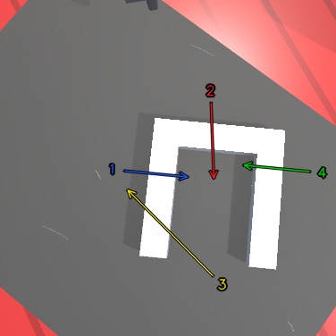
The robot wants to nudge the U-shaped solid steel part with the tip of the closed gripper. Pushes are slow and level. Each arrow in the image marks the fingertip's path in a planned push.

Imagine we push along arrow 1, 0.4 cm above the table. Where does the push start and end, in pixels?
From (124, 170) to (187, 176)

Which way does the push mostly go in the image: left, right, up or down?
right

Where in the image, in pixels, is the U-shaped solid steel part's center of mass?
(214, 179)

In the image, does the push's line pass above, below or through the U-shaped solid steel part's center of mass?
Through it

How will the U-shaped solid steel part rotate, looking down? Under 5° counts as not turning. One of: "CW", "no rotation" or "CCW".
no rotation
